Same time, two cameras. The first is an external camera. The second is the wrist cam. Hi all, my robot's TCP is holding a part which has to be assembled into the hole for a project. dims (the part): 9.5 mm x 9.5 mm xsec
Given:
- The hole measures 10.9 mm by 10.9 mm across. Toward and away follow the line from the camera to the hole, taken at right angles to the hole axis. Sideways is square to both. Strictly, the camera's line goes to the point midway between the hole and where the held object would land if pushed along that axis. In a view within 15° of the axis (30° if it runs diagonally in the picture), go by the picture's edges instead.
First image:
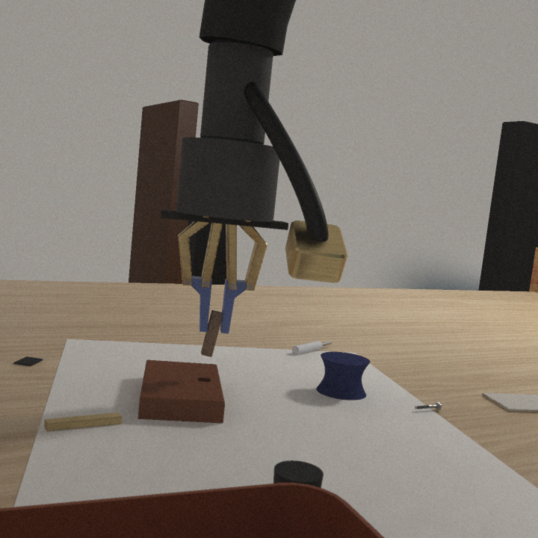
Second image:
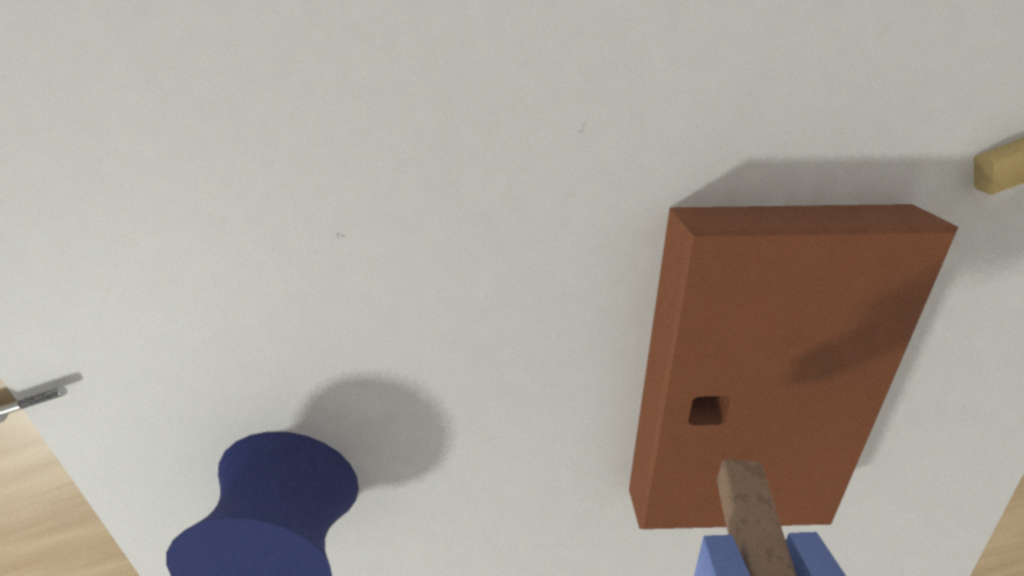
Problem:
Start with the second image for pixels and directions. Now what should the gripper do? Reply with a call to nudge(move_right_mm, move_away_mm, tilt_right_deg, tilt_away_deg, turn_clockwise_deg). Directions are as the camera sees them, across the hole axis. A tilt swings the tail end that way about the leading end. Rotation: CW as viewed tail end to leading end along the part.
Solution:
nudge(0.3, -0.9, 10, 1, 1)

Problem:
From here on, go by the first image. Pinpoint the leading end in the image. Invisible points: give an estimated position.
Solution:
[206, 355]

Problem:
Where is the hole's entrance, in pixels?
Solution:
[204, 379]

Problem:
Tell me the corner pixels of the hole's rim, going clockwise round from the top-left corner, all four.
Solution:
[197, 377], [210, 378], [210, 381], [198, 381]

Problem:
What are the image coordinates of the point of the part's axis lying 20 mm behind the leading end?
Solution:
[212, 332]

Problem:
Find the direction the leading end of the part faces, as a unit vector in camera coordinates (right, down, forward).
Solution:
[-0.25, 0.97, 0.01]

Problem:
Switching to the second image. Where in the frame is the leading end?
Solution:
[738, 471]

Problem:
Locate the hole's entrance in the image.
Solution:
[708, 410]

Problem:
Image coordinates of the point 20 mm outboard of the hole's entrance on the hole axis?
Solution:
[736, 464]

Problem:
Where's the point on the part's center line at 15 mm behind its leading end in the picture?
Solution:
[752, 525]

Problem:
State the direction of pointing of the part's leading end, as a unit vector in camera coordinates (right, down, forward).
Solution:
[0.14, -0.55, 0.83]

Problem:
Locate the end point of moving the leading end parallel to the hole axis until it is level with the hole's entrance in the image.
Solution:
[709, 413]

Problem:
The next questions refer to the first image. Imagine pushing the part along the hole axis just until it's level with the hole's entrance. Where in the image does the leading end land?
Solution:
[203, 379]
